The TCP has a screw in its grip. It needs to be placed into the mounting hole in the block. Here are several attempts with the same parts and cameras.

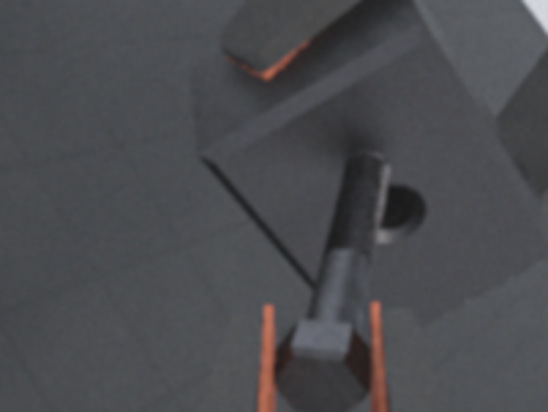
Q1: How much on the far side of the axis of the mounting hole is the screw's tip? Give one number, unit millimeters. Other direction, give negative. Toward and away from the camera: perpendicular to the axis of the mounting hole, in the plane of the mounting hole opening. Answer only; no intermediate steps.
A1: -9.4

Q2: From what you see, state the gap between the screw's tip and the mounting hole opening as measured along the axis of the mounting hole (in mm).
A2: 1.5

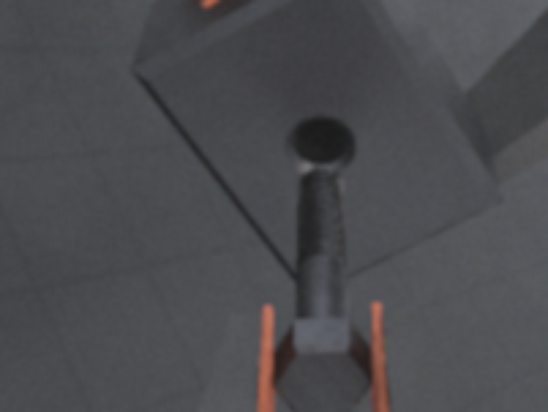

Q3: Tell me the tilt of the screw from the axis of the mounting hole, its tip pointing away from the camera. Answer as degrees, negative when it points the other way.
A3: 0.0

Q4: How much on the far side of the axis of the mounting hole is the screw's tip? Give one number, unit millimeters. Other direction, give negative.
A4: 0.0

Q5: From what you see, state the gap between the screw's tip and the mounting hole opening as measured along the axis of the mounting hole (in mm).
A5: 9.3

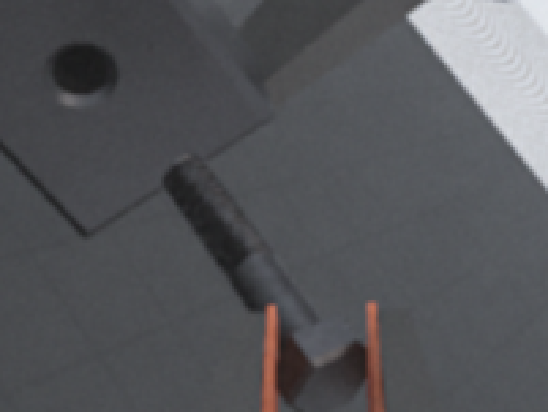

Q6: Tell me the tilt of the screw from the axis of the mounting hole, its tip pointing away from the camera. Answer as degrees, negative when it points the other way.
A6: -10.6

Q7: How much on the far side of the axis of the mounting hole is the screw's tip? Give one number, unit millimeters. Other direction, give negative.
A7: 4.6

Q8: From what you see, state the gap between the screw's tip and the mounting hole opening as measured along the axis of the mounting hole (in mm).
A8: 20.4

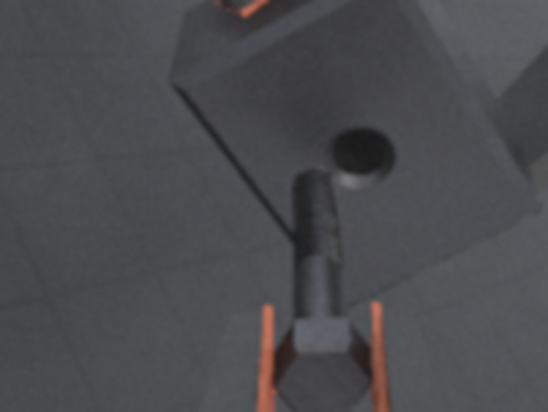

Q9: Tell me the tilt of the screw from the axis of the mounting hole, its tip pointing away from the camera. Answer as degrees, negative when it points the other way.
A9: 0.0

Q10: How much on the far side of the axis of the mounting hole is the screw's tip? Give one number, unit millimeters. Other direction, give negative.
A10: -0.3

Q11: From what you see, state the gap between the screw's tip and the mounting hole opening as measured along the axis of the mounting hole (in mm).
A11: 6.5
